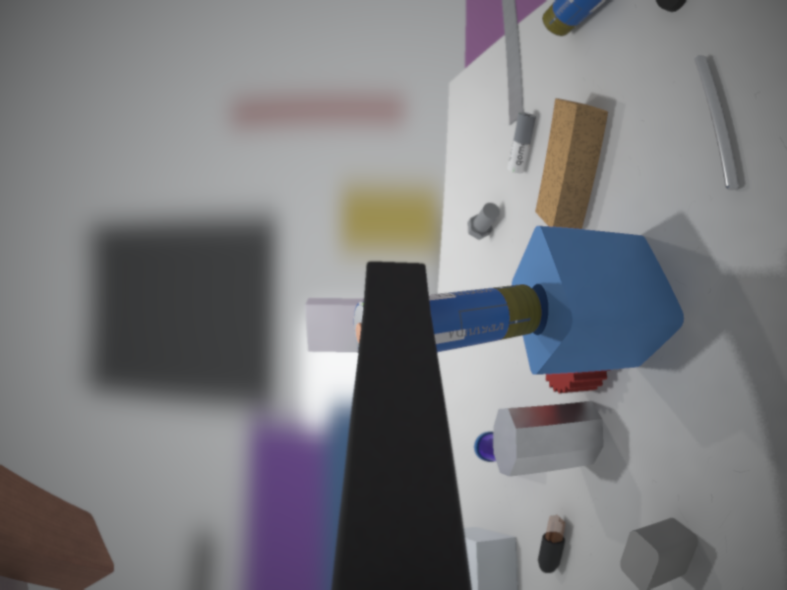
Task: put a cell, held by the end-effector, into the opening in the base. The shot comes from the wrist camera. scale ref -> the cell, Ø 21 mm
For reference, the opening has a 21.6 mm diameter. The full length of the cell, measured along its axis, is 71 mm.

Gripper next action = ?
Tilt the cell's back end 7° toward the top of the picture and 19° further from the camera, pivoting on its tip. Then guide it straight in.
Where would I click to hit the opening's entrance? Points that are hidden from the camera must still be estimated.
(537, 309)
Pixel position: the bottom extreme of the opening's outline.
(536, 335)
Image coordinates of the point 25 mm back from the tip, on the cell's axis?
(475, 317)
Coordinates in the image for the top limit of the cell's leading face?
(522, 284)
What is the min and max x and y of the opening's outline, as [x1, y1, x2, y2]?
[527, 283, 548, 335]
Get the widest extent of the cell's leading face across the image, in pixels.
50 px
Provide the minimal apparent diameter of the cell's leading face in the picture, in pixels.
33 px
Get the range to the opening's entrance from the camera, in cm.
16.6 cm
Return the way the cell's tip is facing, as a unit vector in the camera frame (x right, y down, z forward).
[0.92, -0.10, 0.38]
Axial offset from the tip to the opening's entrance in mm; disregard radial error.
5.9 mm
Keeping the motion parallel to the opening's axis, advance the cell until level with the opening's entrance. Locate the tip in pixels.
(537, 309)
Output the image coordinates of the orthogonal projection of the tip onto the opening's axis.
(524, 309)
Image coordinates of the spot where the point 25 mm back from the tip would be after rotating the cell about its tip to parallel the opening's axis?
(466, 309)
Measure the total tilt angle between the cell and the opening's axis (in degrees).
20°
